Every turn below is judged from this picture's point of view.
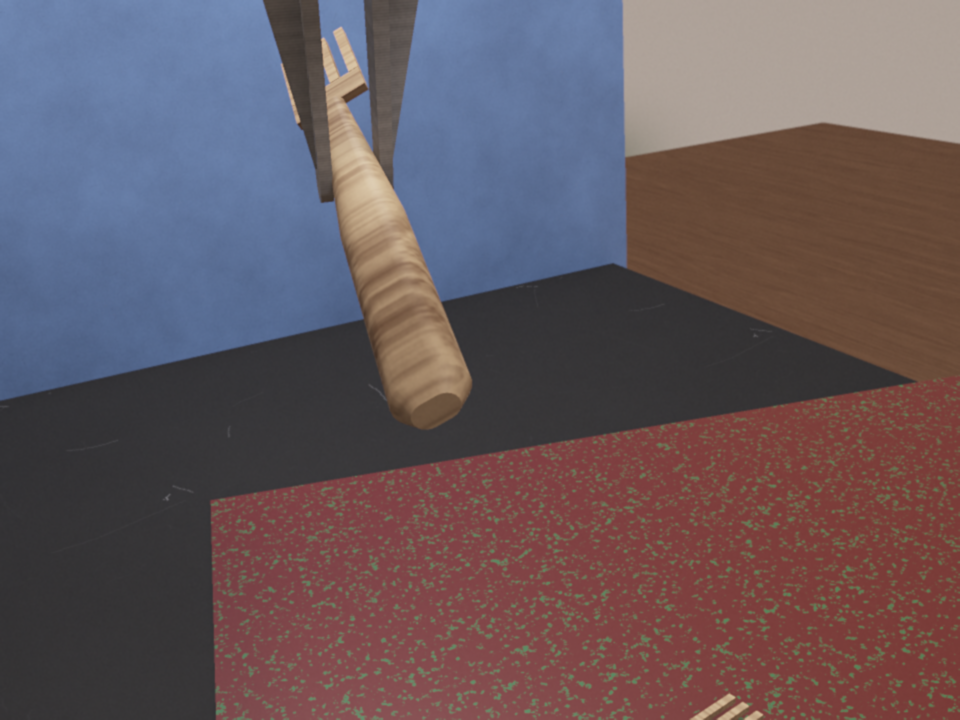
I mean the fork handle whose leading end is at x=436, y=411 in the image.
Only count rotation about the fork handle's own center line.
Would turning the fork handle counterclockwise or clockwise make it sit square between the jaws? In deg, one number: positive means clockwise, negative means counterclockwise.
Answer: 28
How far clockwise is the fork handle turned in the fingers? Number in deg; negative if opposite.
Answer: -28
